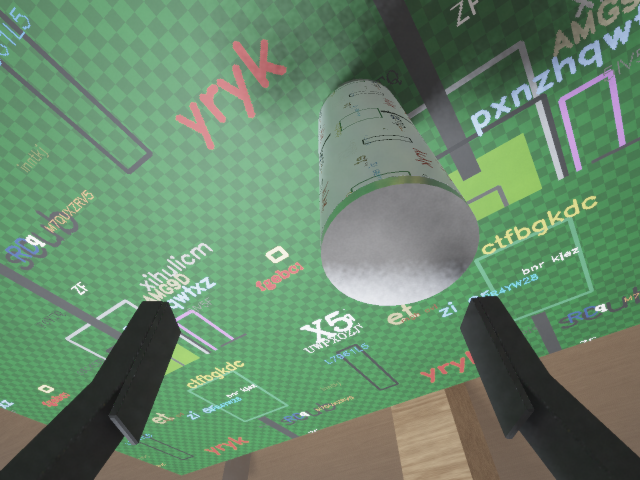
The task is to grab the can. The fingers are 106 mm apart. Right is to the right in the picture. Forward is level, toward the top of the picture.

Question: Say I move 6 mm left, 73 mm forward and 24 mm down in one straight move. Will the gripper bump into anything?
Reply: Yes.

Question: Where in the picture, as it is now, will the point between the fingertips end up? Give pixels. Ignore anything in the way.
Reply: (297, 85)
